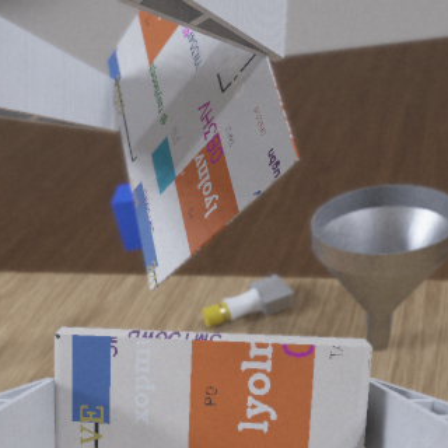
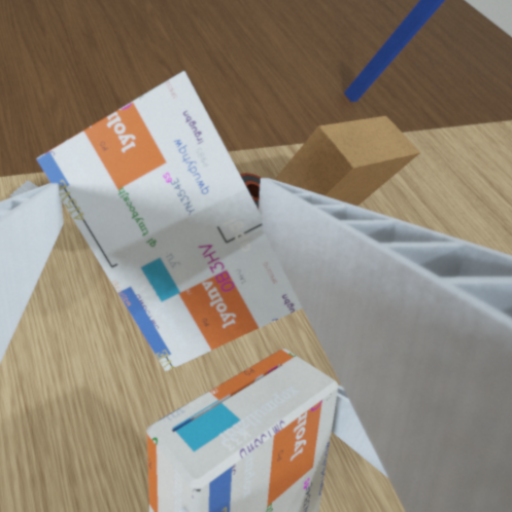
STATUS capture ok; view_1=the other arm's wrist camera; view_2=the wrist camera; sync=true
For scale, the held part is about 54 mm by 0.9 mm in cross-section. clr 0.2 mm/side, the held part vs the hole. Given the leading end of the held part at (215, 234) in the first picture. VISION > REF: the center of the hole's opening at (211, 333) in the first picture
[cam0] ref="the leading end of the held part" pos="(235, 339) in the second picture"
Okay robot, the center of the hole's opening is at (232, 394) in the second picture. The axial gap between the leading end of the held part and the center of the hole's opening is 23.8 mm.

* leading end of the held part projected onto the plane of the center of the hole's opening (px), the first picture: (211, 333)
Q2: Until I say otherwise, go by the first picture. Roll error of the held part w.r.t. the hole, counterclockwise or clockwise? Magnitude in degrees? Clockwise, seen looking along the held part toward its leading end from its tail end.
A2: clockwise, 35.4 degrees
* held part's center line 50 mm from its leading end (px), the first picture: (178, 80)
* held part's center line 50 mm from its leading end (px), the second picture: (163, 214)
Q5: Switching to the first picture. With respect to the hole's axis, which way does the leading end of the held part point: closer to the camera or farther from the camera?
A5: closer
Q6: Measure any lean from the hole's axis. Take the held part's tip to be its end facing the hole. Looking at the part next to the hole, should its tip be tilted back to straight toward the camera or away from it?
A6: Its tip should be tilted back away from the camera.
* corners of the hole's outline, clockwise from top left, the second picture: (173, 428), (278, 364), (281, 366), (176, 430)
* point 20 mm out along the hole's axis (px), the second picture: (234, 348)
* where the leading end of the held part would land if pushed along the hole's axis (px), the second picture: (232, 394)
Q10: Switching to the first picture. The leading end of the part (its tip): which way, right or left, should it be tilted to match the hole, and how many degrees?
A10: Left, 13.5°
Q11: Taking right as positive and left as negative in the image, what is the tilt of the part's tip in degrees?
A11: 13.5°
